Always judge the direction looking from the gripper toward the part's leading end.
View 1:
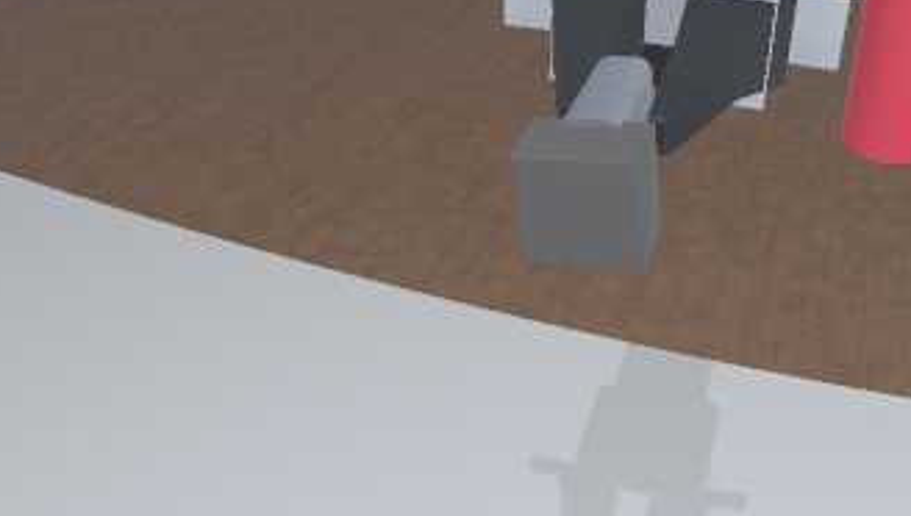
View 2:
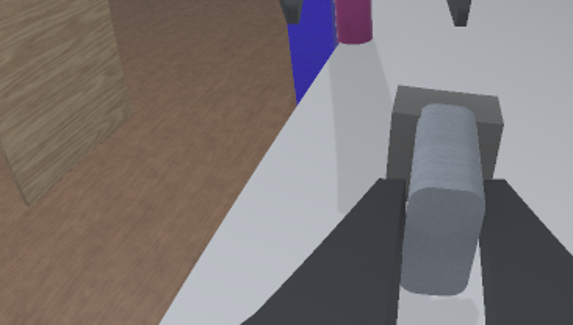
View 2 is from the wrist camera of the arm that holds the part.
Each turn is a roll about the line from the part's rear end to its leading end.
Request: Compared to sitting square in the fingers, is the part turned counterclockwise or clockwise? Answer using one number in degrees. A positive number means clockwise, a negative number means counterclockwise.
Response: 7
